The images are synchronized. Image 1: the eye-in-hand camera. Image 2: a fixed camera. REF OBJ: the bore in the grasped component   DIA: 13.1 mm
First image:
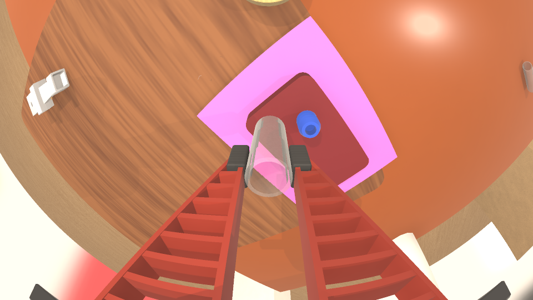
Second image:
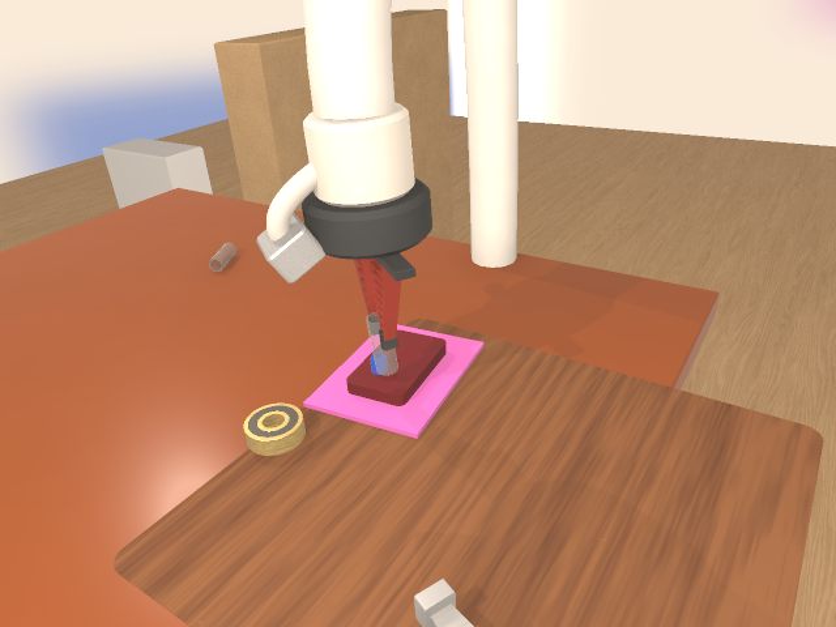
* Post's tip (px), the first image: (310, 130)
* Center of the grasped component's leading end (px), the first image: (270, 130)
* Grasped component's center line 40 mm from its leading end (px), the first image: (268, 170)
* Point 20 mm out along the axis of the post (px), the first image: (318, 149)
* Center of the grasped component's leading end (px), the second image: (387, 369)
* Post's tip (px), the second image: (378, 355)
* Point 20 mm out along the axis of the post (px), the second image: (375, 333)
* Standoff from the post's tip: 1.1 mm
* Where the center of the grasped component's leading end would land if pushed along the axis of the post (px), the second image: (387, 370)
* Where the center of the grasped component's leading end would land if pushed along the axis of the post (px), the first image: (270, 129)

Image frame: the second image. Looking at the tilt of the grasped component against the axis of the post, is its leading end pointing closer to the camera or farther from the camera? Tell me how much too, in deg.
Farther, 2°

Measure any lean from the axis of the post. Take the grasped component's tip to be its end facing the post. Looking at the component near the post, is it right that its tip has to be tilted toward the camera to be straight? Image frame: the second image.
Yes

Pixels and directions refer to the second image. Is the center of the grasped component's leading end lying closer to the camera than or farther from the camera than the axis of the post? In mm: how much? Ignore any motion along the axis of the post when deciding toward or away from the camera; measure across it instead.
Closer, 21.4 mm

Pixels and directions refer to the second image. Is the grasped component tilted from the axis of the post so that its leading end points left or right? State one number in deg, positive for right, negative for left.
5
